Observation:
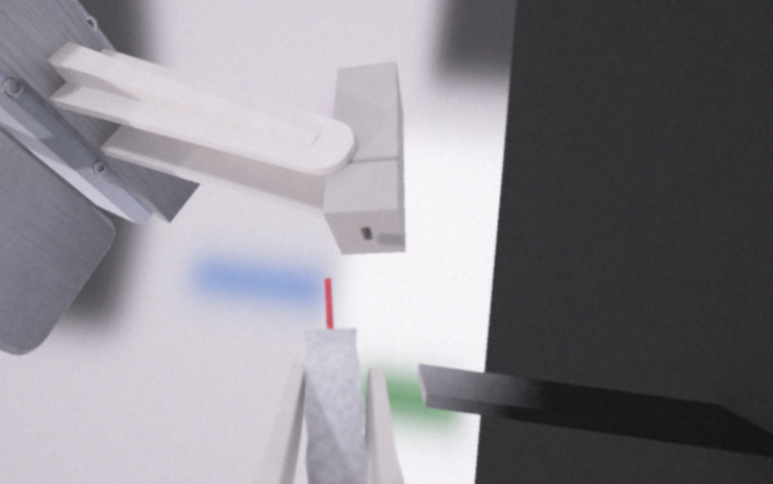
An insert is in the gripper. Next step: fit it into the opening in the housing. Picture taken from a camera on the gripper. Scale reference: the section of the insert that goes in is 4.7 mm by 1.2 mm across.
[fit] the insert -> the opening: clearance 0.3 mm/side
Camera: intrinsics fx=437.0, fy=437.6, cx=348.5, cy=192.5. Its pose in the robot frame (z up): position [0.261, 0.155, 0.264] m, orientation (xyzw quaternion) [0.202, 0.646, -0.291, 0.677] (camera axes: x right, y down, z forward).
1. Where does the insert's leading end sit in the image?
(327, 283)

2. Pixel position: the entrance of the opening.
(367, 234)

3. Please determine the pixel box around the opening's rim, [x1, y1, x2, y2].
[361, 227, 373, 240]

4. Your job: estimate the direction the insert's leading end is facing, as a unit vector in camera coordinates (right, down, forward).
[-0.07, -0.81, 0.58]

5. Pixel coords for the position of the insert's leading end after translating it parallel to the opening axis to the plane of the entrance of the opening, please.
(332, 232)

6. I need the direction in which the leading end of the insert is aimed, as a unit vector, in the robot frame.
[-0.09, -0.97, 0.21]

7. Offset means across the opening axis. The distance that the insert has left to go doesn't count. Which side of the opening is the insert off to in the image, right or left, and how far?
Left, 7.0 mm

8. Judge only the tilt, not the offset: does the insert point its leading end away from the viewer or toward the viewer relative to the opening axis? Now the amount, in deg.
Away, 2 deg

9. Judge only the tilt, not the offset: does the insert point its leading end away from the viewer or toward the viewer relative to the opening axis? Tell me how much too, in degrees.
Away, 2 deg

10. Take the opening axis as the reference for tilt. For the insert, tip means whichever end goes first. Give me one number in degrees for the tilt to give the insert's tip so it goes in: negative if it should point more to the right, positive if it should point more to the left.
-7°

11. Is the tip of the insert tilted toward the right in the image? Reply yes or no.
no

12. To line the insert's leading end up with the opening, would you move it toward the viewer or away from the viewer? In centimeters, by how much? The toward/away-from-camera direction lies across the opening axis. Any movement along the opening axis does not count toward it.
Toward, 0.03 cm

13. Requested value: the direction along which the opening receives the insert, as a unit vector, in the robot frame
[-0.12, -0.99, 0.08]

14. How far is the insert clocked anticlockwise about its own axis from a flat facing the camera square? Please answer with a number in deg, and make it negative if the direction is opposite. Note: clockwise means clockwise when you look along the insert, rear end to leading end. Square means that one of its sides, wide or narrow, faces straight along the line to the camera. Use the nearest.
-1

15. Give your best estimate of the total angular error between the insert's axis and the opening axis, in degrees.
7 deg
